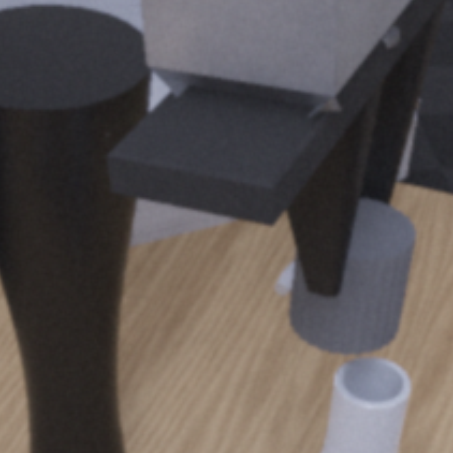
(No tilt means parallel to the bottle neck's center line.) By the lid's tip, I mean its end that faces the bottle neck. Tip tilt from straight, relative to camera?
3.2° toward the camera.
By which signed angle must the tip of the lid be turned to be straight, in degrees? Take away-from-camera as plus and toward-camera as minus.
+3.2°
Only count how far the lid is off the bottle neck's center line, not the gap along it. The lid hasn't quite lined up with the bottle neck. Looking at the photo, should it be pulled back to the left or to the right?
It should be pulled back to the right.
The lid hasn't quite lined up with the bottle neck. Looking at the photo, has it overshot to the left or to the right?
It has overshot to the left.
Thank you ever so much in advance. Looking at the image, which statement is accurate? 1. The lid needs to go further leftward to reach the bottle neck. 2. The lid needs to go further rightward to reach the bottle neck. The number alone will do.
2
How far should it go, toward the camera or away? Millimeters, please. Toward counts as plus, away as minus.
+7.2 mm
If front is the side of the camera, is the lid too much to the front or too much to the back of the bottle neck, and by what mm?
Too much to the back, 7.2 mm.
